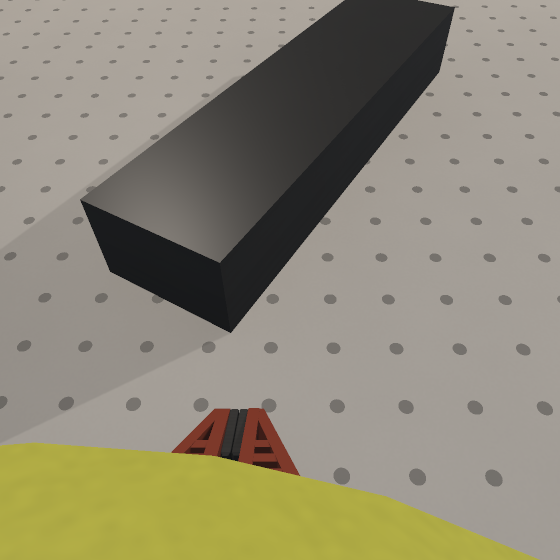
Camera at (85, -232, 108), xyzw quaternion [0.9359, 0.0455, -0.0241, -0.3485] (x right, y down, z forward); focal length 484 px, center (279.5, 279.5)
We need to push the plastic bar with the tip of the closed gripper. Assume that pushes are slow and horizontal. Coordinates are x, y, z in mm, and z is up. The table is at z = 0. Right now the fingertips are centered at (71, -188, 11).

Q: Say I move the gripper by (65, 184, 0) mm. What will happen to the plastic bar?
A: It slides along with almost no turn.
